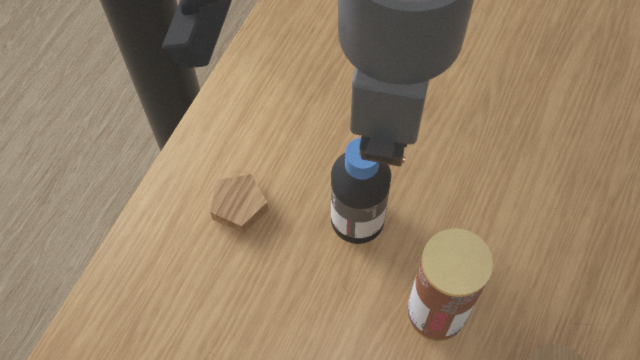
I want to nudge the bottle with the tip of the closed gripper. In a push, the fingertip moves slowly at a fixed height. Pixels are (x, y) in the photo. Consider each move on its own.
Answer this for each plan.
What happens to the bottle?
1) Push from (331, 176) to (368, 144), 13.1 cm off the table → It starts to tip over.
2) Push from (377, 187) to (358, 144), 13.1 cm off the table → It starts to tip over.
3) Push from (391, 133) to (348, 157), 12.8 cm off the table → It starts to tip over.
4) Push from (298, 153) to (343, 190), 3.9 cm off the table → It slides along, and stays upright.
